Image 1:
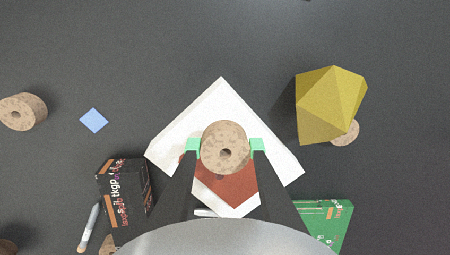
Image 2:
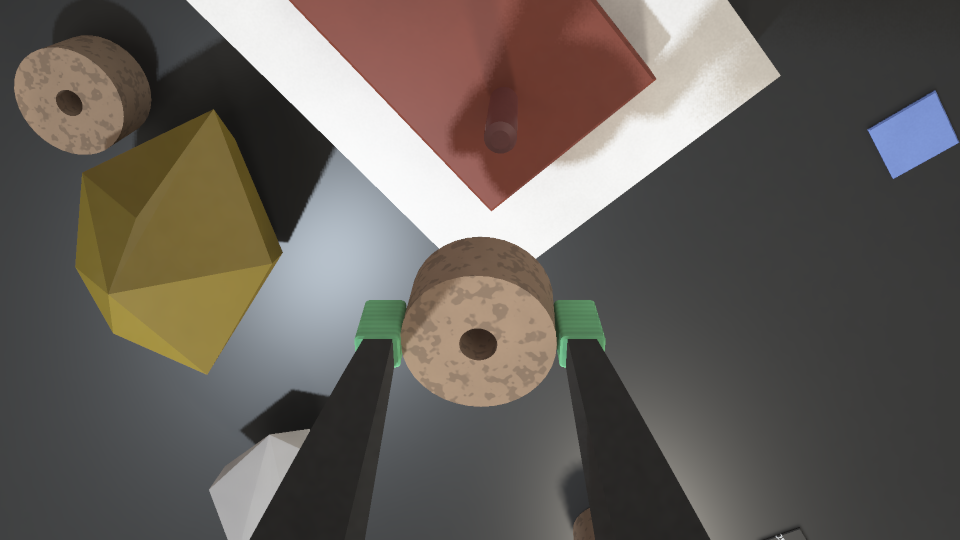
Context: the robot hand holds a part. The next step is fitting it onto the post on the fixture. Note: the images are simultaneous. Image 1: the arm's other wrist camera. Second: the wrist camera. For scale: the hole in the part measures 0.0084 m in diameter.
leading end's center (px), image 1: x=224, y=140
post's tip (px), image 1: x=219, y=177
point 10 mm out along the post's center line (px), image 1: x=220, y=185
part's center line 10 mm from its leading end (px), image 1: x=224, y=146
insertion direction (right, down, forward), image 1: [-0.06, -0.40, 0.91]
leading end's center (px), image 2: x=482, y=299
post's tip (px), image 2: x=500, y=139
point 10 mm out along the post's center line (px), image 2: x=498, y=155
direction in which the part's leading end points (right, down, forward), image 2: [0.05, -0.47, 0.88]
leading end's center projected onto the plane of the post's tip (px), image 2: x=483, y=286
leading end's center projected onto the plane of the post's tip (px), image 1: x=223, y=136
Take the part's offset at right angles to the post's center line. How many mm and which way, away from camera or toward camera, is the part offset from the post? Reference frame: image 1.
37.7 mm toward the camera.
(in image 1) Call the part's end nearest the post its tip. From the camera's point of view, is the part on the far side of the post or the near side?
The near side
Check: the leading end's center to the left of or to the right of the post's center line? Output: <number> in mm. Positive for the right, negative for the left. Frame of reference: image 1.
+6.0
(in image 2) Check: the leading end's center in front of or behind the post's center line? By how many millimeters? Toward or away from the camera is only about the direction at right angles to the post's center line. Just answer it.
behind, 38.2 mm
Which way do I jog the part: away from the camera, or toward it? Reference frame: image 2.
toward
